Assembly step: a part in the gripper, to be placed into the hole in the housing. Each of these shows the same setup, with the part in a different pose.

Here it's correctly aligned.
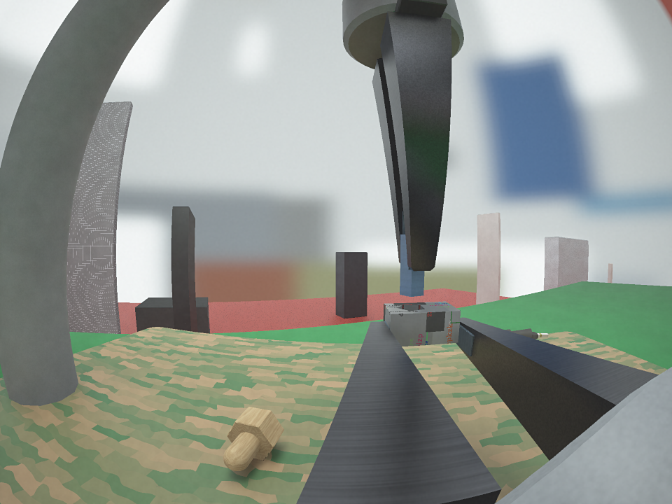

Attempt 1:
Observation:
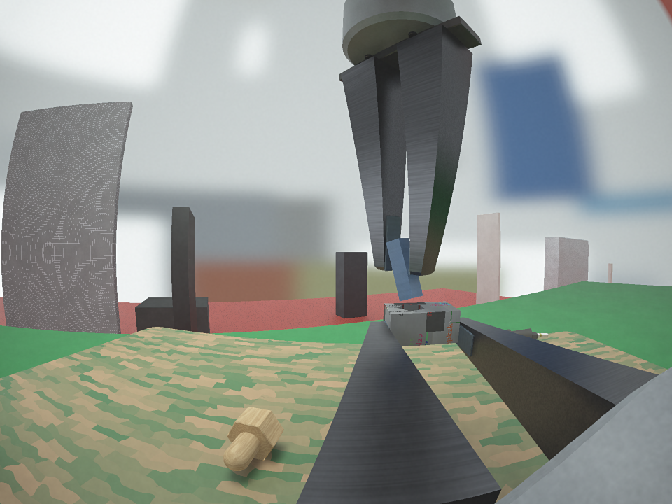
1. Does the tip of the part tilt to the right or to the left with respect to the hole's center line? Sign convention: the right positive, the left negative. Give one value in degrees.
+15

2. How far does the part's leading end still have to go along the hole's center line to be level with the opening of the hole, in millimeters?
5.0 mm

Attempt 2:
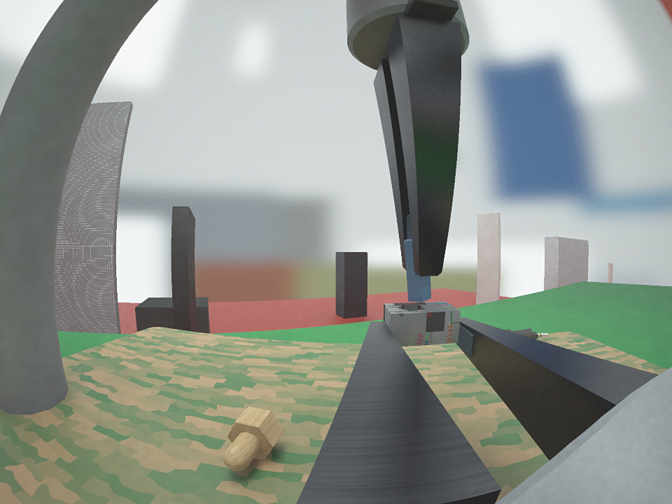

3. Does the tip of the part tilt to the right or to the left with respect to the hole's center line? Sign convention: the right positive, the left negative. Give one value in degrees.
+5

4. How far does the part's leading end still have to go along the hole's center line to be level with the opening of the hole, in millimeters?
4.6 mm

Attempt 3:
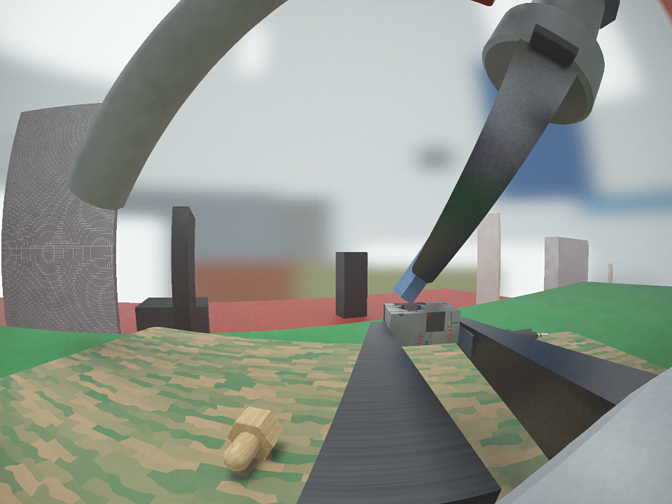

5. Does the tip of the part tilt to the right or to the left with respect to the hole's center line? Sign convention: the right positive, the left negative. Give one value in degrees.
-34

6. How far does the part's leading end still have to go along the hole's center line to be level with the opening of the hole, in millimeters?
6.3 mm

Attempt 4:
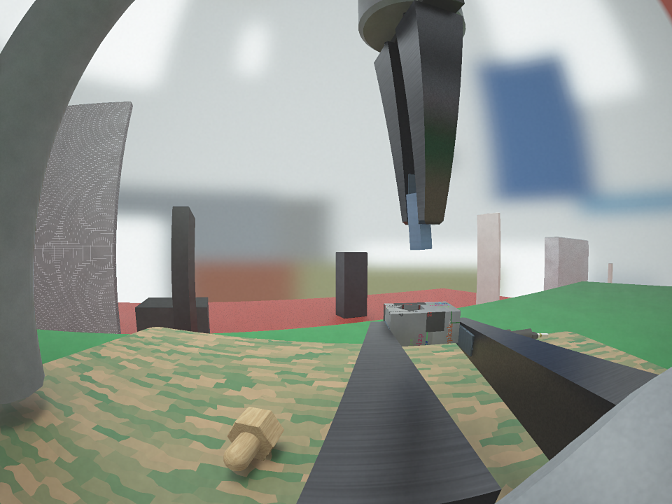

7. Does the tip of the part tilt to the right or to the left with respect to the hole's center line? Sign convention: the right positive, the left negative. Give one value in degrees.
+4

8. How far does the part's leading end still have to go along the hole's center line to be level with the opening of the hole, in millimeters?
29.3 mm

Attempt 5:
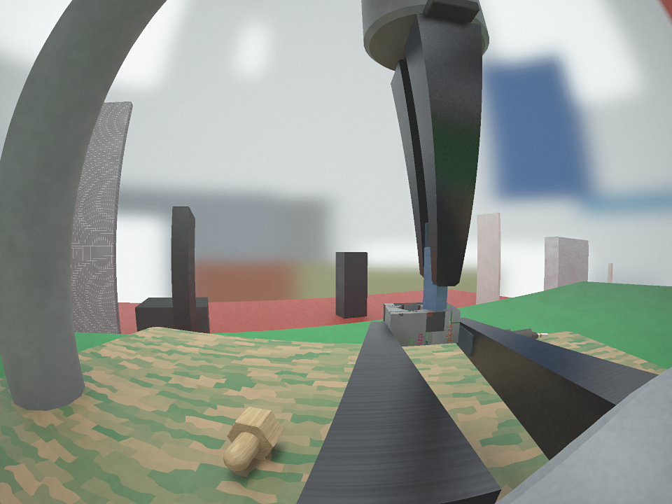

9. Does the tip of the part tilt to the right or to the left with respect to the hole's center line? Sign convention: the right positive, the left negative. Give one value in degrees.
0

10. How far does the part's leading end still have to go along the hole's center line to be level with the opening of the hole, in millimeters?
0.4 mm

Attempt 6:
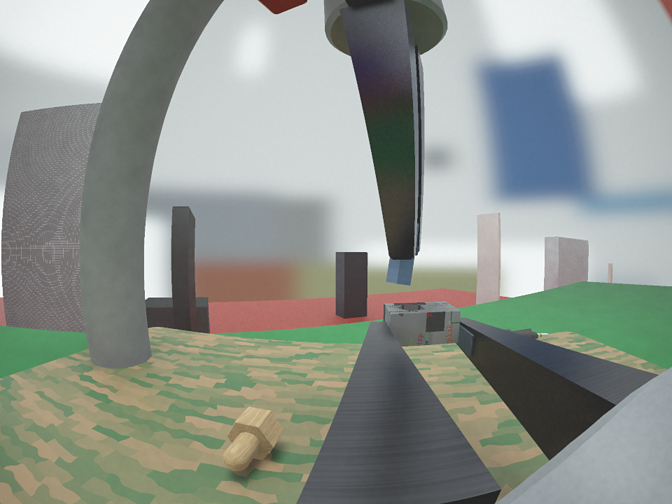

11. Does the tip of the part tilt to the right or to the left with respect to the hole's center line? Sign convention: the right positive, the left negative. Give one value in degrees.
-8

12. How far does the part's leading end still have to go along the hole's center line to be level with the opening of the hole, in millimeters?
13.1 mm

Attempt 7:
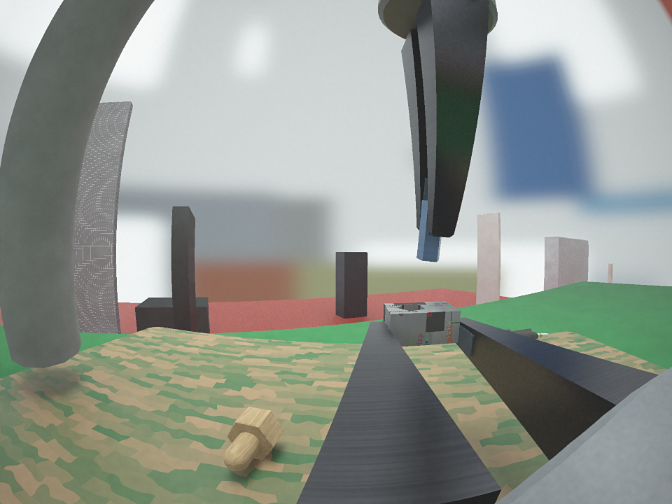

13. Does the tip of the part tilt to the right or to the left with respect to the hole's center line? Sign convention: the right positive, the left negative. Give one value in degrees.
-6

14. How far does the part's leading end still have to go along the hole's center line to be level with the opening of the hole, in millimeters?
24.2 mm
